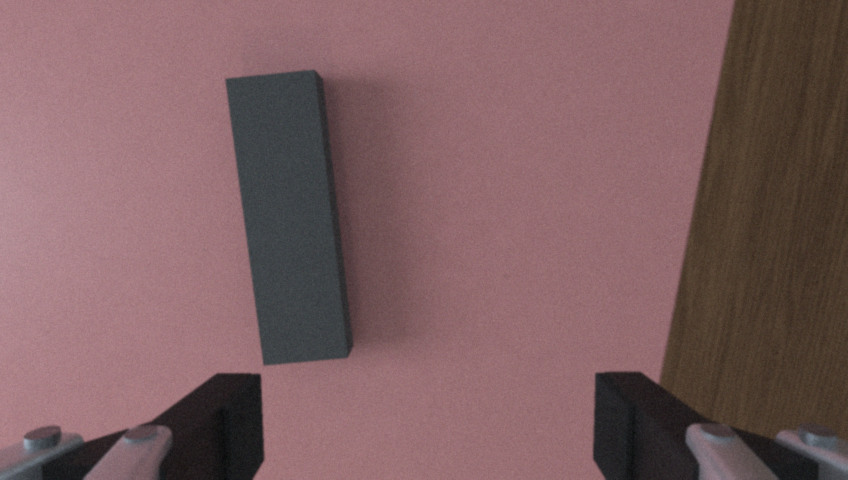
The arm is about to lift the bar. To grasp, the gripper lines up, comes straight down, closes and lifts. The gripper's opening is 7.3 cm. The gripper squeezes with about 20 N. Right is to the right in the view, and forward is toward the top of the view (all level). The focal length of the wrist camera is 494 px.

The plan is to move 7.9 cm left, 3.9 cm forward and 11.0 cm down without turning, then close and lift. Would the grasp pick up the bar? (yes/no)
no

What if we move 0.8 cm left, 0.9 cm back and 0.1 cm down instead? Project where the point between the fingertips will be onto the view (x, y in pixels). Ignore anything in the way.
[394, 453]
